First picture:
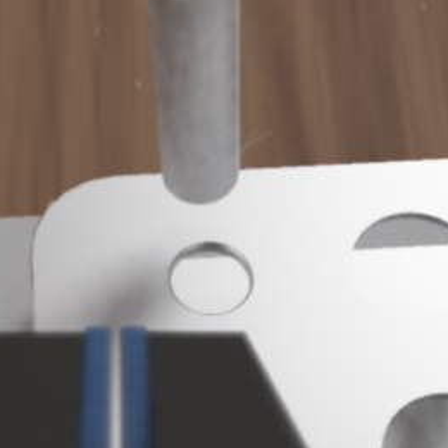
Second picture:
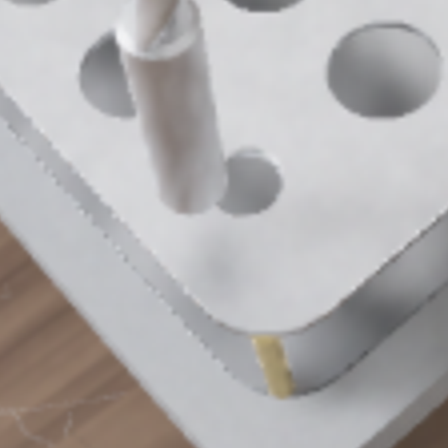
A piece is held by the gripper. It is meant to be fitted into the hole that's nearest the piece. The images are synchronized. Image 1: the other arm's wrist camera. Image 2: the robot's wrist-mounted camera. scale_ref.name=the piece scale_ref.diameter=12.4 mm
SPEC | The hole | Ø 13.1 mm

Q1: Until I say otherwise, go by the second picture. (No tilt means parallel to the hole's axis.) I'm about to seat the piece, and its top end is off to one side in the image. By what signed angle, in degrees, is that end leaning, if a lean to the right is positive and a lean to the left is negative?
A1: 3°

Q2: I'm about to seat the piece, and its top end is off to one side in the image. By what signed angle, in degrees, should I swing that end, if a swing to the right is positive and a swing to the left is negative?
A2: -3°

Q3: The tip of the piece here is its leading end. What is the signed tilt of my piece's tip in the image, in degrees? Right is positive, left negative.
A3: -3°

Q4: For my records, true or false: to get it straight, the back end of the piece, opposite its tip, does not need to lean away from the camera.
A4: False

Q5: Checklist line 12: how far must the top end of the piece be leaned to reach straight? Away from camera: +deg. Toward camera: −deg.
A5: 3°

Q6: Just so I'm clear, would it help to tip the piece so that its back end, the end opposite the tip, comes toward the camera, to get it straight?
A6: No

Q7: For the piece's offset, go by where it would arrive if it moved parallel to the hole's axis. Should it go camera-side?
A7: No.

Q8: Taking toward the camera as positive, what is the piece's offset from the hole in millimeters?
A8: 6 mm

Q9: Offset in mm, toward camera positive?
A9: 6 mm

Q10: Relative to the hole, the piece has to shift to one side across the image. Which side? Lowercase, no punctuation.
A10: right

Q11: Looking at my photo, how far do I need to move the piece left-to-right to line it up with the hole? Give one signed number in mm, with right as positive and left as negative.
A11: +9 mm
